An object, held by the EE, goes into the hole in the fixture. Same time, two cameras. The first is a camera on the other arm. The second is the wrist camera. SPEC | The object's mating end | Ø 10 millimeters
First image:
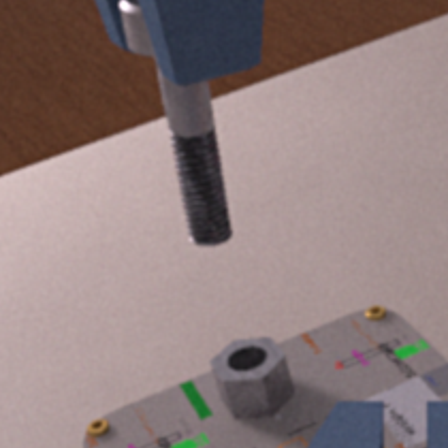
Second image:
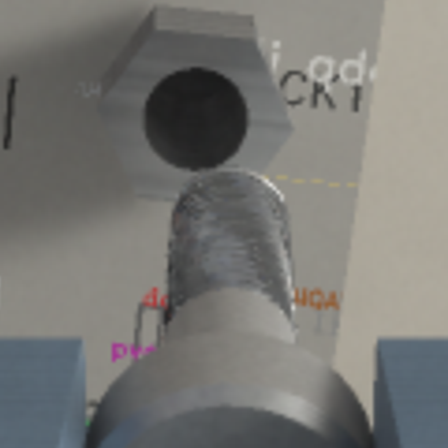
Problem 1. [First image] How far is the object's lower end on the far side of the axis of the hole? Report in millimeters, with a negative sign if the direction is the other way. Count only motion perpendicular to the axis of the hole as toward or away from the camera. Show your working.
The first image: tip at [211, 236], hole at [247, 358]
The second image: tip at [229, 219], hole at [195, 119]
Let g be the gap along the axis, d the offset away from the first image's camera, and s the offset to the right in the first image
s ≈ -0.2 mm
In the first image it looks 28.7 mm out along the axis: 0.82 g + 0.58 d = 28.7
In the second image it looks 2.2 mm across the axis (right is positive): 0.92 d - 0.38 s = 2.2
Solving: g = 33.4 mm, d = 2.3 mm
Answer: 2.3
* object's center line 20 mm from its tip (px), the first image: [196, 153]
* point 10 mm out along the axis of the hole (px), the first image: [237, 325]
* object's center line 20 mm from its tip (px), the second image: [229, 317]
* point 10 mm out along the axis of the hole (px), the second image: [197, 144]
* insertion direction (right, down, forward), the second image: [-0.03, -0.35, 0.94]
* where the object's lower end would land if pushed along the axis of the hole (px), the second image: [219, 125]
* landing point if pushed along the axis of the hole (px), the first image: [244, 353]
